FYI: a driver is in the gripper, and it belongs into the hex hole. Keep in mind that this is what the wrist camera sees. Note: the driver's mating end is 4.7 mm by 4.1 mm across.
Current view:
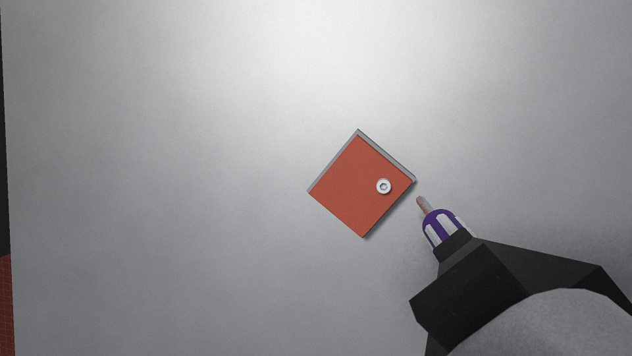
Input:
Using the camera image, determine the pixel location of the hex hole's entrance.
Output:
x=383, y=186
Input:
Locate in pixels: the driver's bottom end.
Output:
x=420, y=199
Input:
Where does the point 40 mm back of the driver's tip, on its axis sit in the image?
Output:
x=444, y=231
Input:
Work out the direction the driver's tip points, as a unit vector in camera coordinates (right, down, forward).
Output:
[0.00, -0.29, 0.96]
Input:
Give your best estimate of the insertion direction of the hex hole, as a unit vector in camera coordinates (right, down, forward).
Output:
[0.15, -0.18, 0.97]
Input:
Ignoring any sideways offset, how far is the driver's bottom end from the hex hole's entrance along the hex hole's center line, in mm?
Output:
Unclear when looking along the axis: roughly 11 to 36 mm. A look from the side would settle it.
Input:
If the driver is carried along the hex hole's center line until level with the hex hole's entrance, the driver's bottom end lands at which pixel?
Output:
x=414, y=188
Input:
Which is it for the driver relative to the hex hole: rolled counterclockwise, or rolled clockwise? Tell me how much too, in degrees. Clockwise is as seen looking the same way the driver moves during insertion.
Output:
Can't tell exactly from this view: probably between 34.0° clockwise and 4.0° clockwise. A closer look or another angle would help.
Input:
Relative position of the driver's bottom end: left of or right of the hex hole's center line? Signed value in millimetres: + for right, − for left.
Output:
17.9
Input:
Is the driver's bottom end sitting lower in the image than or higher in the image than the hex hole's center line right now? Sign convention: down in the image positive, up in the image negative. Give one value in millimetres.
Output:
0.7
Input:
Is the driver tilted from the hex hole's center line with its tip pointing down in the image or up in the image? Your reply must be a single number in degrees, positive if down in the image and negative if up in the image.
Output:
-6.5
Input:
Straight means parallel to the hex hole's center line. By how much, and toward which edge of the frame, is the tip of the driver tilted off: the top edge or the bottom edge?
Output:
6.5° toward the top edge
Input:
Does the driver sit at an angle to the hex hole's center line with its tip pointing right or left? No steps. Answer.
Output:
left
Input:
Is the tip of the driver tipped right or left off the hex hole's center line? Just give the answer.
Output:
left
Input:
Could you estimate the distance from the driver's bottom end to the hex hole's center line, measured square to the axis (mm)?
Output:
17.9 mm
